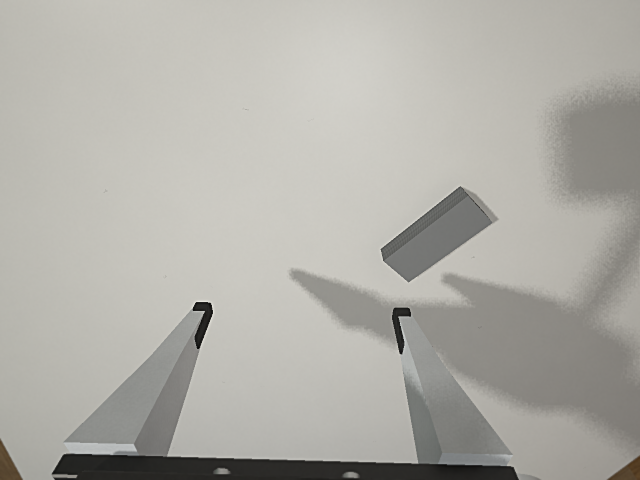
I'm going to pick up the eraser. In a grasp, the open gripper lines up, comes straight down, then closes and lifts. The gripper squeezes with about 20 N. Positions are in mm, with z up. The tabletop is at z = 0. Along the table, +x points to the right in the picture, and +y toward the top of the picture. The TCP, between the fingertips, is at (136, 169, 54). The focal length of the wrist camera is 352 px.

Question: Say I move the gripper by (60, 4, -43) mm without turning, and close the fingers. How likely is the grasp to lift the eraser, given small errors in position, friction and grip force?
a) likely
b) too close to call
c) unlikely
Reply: b
